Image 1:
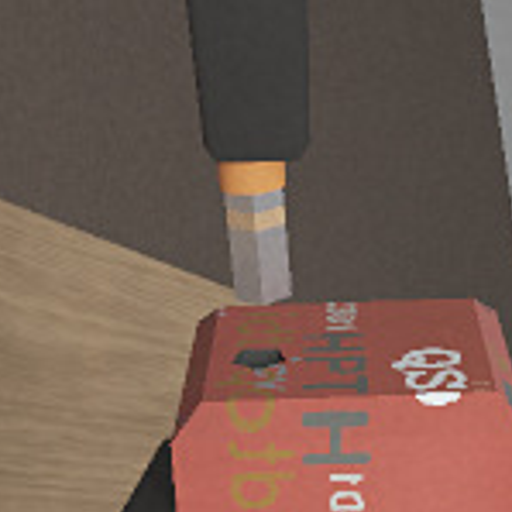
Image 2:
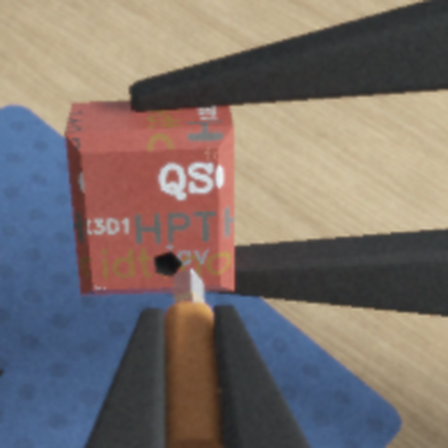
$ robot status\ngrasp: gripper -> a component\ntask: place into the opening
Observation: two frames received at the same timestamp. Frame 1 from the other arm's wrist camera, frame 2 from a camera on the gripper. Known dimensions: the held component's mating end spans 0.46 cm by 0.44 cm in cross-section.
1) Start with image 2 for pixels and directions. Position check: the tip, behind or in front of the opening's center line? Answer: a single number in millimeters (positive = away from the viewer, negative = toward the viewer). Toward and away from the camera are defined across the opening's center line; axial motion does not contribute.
-1.0

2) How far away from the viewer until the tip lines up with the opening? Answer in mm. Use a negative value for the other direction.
+1.0

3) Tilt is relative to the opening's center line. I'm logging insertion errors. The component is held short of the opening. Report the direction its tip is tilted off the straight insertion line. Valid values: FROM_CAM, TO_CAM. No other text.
TO_CAM

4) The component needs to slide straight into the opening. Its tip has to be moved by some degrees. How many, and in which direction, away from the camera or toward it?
2 degrees, away from the camera.

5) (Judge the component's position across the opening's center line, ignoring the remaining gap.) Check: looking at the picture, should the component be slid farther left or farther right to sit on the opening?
Farther left

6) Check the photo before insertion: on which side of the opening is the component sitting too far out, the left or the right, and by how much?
The right, 2.9 mm

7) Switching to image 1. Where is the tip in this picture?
[264, 295]

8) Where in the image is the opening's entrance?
[259, 358]

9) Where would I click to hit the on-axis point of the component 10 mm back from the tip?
[252, 178]

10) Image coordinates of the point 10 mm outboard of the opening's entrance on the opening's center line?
[252, 249]

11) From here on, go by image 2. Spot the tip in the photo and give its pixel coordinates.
[186, 280]

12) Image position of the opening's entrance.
[167, 264]

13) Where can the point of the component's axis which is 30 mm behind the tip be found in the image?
[192, 409]

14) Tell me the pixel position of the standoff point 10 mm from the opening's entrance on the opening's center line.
[167, 297]

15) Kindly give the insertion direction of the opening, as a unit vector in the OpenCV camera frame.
[0.01, -0.49, 0.87]

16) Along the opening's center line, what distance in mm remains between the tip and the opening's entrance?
7.0 mm

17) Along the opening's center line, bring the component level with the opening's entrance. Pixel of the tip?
[185, 258]

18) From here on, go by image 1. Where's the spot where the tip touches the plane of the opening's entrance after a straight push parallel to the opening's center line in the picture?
[268, 371]

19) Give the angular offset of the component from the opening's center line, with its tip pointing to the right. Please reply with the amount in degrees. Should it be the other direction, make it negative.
+2

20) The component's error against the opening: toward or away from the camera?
Toward

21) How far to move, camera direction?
3.0 mm away from the camera.
